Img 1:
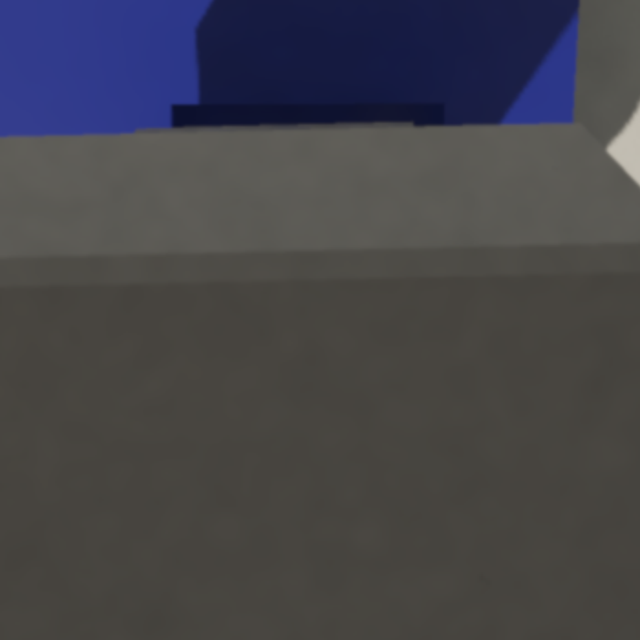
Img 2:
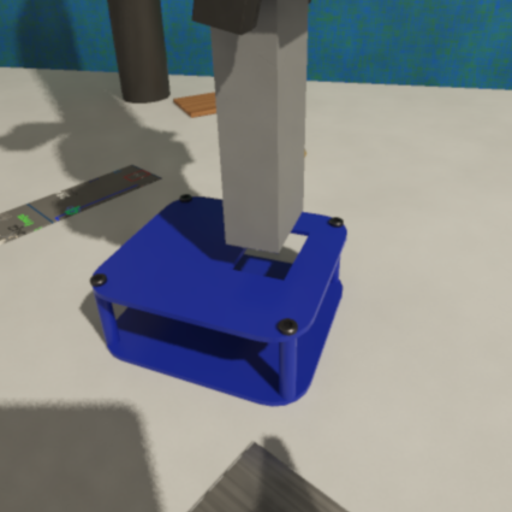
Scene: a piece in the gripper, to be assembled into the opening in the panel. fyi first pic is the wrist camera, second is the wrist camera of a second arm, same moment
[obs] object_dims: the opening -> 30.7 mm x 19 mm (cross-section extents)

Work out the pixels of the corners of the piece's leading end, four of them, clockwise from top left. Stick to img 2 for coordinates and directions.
(258, 205), (301, 211), (277, 253), (228, 244)
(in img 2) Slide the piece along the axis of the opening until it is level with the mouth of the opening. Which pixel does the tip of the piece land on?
(267, 254)
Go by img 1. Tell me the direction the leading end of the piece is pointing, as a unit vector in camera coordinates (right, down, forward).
[0.00, -0.36, 0.93]
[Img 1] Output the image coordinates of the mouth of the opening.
(308, 188)
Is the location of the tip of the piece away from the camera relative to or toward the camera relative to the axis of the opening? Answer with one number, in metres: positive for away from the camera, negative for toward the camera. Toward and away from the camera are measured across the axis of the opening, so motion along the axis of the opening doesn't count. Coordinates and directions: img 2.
-0.0030
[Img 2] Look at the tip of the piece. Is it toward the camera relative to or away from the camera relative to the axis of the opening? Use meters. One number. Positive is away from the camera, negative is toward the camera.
-0.0030
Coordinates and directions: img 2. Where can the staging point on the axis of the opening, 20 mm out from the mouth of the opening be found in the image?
(270, 199)
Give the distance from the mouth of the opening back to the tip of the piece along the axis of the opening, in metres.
0.0110
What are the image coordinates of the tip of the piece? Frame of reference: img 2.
(266, 227)
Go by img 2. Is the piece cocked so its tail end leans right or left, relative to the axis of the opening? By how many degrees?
0.0°
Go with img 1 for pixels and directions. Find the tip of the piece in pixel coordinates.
(277, 205)
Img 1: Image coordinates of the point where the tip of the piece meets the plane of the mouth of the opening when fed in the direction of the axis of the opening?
(279, 185)
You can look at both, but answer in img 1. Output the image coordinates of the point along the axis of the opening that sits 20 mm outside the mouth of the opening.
(307, 227)
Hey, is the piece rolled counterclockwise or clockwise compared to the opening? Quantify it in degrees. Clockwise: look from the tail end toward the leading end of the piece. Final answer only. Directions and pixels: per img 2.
1.1° counterclockwise
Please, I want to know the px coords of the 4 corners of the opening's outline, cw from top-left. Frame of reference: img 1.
(170, 104), (444, 103), (440, 269), (176, 270)
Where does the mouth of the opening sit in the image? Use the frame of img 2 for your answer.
(271, 249)
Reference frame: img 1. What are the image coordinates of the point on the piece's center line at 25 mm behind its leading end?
(271, 262)
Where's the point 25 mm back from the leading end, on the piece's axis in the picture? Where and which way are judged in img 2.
(265, 157)
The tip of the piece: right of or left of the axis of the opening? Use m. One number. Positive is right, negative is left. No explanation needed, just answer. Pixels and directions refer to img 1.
-0.0033
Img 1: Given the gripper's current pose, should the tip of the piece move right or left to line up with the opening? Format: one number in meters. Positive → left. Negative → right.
-0.0033
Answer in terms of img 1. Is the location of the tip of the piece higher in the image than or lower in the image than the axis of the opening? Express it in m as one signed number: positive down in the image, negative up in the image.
-0.0004
